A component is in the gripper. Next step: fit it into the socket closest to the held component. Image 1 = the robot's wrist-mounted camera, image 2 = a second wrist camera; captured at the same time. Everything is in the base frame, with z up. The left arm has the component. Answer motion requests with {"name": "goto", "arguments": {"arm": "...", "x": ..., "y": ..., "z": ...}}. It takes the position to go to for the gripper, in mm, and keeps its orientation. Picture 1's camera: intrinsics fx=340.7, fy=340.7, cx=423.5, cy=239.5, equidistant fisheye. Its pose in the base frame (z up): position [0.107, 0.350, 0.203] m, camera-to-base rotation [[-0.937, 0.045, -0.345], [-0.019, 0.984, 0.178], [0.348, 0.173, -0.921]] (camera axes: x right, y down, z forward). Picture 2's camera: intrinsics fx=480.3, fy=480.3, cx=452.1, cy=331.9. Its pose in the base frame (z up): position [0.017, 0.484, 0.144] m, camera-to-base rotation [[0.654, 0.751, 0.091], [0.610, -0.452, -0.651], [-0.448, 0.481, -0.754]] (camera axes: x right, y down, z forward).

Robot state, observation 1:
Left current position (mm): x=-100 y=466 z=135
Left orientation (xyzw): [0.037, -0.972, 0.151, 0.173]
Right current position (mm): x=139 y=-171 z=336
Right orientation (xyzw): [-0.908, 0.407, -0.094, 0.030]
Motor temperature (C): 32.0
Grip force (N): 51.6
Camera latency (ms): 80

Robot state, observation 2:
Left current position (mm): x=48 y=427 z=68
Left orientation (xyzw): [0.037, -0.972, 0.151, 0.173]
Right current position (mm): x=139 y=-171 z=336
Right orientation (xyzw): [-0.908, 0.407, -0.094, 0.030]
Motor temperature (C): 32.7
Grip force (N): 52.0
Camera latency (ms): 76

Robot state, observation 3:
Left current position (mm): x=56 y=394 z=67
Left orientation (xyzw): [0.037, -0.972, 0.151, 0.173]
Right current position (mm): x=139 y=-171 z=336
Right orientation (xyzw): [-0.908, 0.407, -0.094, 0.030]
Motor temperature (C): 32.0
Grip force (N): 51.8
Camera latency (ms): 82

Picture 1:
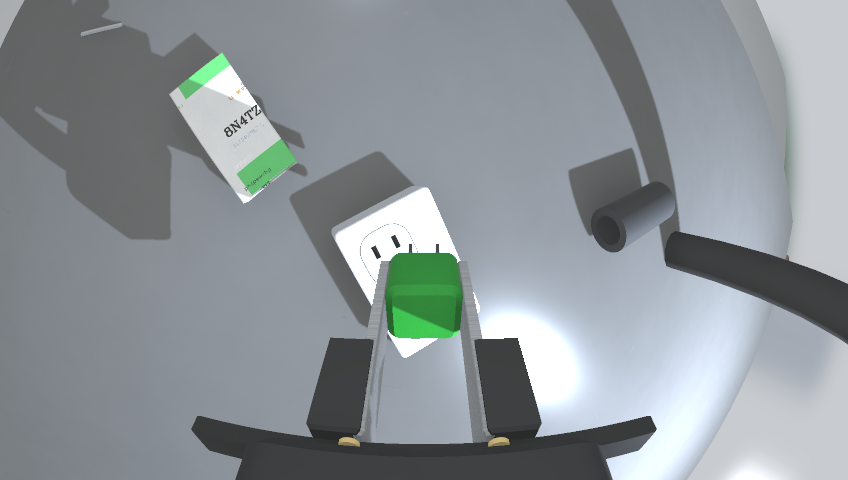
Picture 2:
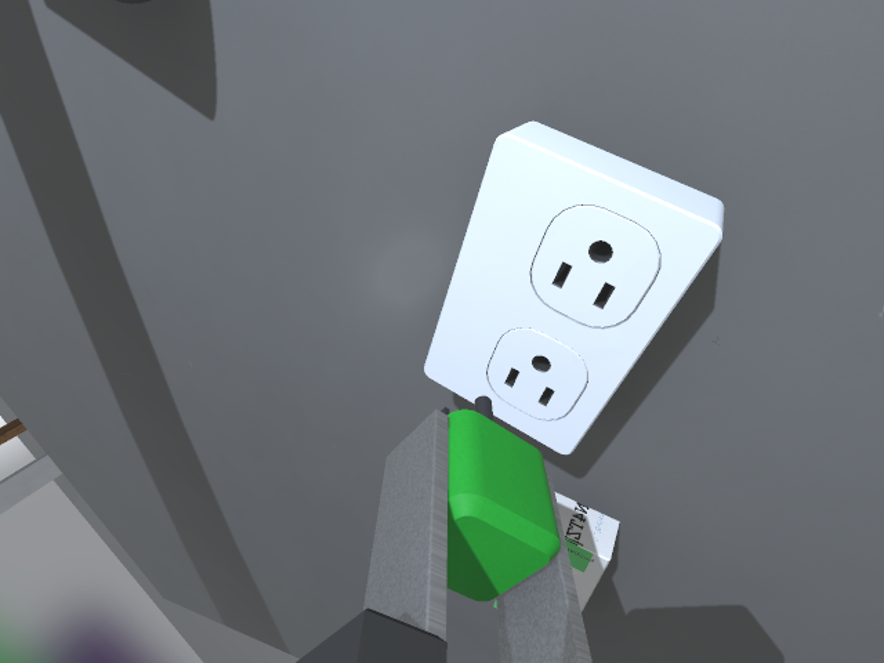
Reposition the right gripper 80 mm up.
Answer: {"name": "goto", "arguments": {"arm": "right", "x": 139, "y": -171, "z": 416}}
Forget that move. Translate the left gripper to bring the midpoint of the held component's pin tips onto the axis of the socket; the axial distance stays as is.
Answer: {"name": "goto", "arguments": {"arm": "left", "x": 66, "y": 398, "z": 67}}
